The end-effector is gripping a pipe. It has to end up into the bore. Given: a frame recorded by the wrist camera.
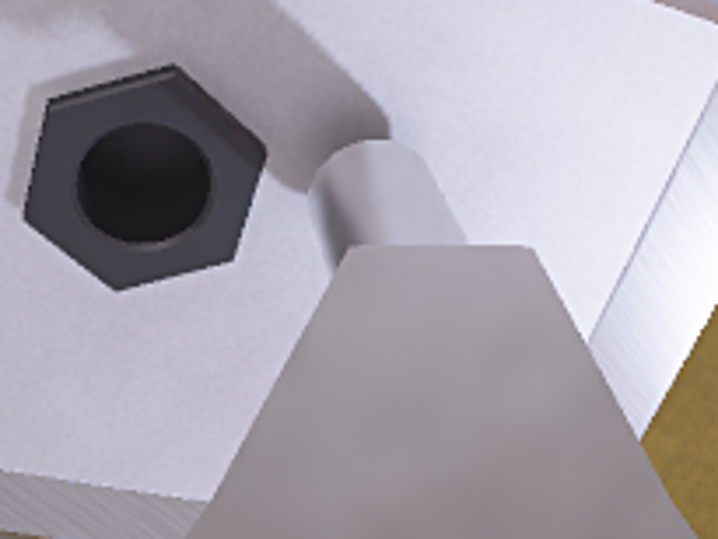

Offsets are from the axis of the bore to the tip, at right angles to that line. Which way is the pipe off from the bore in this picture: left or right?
right

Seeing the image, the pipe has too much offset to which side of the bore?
The right

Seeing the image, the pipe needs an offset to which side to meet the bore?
The left

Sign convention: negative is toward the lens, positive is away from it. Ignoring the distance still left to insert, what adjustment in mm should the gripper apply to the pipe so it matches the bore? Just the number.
-3.5
